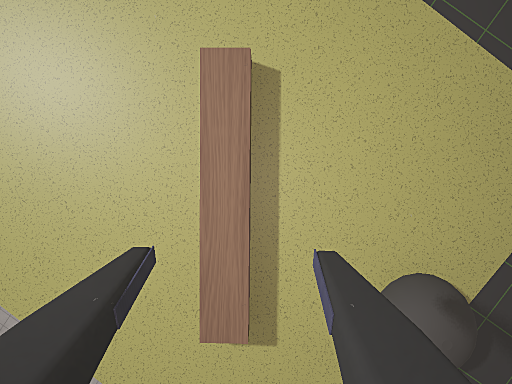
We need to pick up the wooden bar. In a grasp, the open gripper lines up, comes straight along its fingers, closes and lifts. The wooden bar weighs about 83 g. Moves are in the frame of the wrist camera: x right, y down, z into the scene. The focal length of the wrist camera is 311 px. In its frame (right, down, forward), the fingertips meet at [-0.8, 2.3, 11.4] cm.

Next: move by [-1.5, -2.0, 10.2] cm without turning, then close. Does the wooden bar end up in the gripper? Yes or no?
Yes

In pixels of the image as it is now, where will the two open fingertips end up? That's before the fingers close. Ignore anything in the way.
[181, 196] and [264, 197]
